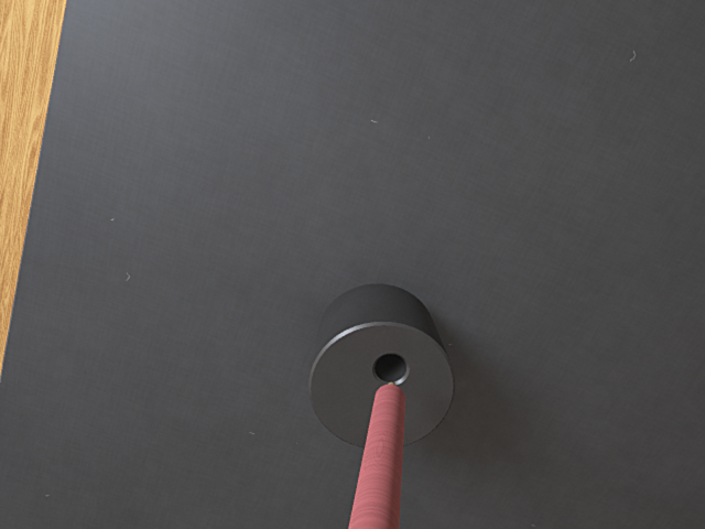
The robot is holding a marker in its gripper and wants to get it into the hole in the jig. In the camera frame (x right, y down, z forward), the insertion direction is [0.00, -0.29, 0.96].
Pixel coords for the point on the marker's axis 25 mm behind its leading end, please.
(388, 412)
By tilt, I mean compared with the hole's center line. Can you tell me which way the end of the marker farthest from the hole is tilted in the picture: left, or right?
Left
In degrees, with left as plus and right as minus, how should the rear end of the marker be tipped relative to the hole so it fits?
-7°
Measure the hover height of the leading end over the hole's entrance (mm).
10.7 mm
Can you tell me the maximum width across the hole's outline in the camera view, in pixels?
32 px
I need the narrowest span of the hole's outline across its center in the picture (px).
28 px
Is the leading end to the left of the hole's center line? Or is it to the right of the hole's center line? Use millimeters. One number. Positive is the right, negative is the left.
-0.3
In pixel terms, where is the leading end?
(392, 382)
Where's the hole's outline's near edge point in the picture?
(388, 355)
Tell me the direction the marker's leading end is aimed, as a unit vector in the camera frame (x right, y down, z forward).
[0.15, -0.17, 0.98]
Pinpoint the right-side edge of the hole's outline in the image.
(406, 367)
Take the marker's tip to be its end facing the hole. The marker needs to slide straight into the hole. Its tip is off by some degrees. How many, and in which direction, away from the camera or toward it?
9 degrees, away from the camera.
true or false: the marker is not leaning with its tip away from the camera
false
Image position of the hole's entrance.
(390, 369)
